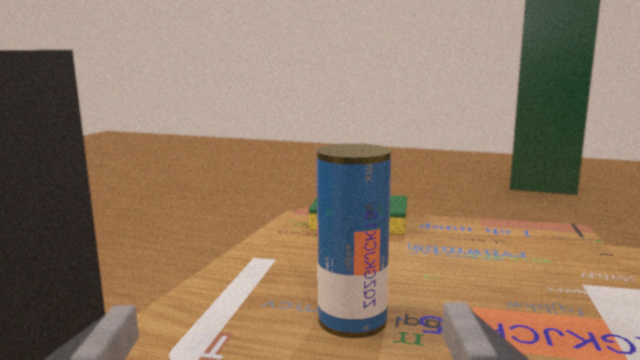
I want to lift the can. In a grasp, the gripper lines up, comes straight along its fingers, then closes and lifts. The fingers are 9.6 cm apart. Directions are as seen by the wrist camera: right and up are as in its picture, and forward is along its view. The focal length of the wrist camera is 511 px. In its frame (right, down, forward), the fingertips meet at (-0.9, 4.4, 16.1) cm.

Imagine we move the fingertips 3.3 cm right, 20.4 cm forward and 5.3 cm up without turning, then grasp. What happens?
It's held firmly, and lifts cleanly.

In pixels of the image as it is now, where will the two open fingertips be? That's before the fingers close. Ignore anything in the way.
(285, 168) and (419, 167)

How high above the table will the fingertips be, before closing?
12.1 cm
